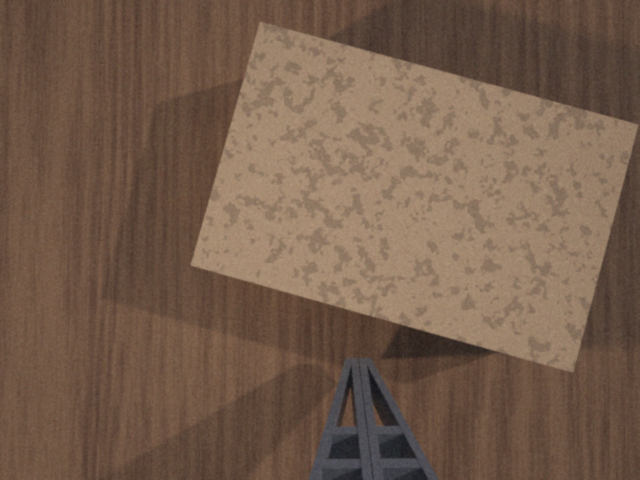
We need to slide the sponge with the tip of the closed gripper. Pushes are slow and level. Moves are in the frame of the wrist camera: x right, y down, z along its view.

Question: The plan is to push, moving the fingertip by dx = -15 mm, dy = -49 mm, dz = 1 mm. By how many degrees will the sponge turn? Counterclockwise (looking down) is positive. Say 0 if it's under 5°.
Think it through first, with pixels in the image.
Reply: The push goes from (357, 369) to (305, 206).
In the image, it goes mostly up.
The center of mass is at (403, 201).
The push's line passes left of the center of mass.
Pushing up, left of the center of mass, turns it clockwise.
Answer: -26

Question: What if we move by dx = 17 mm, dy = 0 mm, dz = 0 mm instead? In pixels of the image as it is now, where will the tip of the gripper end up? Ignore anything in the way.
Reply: (415, 369)
